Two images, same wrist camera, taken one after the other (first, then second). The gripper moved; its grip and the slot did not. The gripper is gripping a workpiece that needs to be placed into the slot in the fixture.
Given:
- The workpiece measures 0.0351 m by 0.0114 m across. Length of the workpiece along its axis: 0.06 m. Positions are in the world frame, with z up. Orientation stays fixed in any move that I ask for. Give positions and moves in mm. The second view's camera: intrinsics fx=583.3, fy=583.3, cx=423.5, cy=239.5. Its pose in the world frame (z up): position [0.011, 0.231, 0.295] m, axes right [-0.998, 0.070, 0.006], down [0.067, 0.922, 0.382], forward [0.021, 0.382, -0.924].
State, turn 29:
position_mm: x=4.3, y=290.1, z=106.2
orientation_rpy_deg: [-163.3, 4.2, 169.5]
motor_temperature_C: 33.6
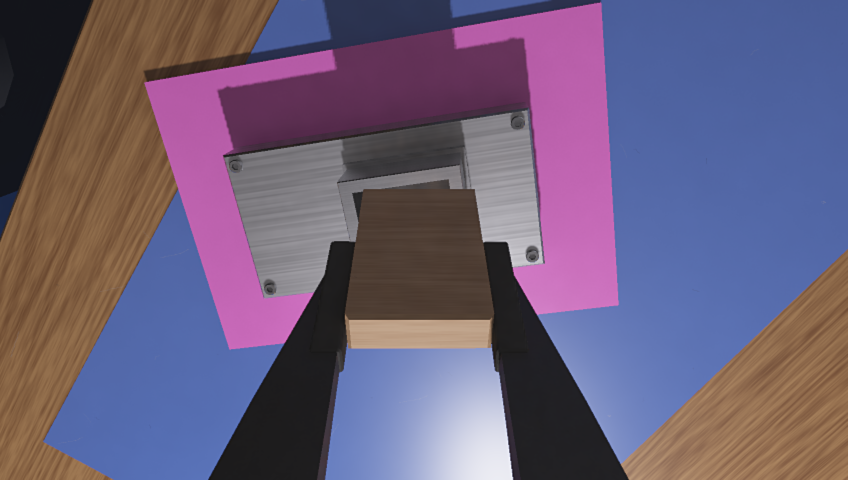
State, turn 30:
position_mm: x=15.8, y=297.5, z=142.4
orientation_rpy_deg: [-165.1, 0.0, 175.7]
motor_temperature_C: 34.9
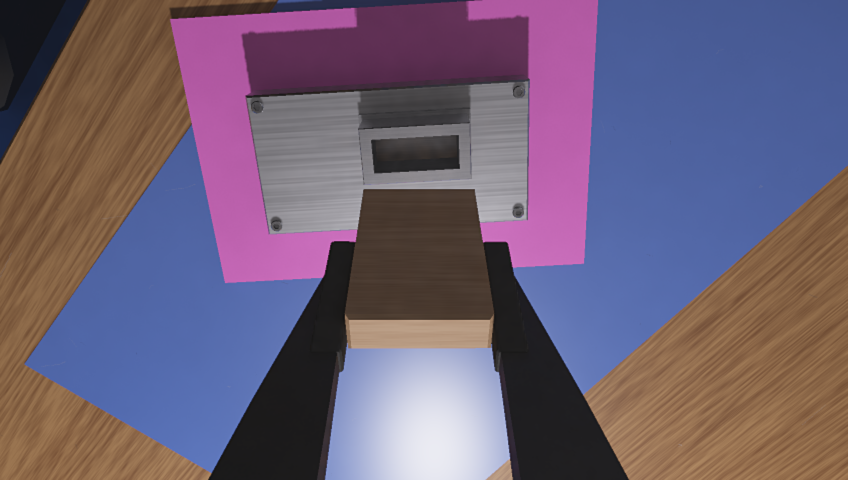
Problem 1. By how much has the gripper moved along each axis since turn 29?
x=11.5, y=7.4, z=36.2
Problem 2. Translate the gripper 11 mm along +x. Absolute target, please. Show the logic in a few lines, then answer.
Now at x=15.8, y=297.5, z=142.4
Move by x=11.0, y=0.0, z=0.0
x: 15.8 + 11.0 = 26.8
y: 297.5 + 0.0 = 297.5
z: 142.4 + 0.0 = 142.4
Answer: x=26.8, y=297.5, z=142.4
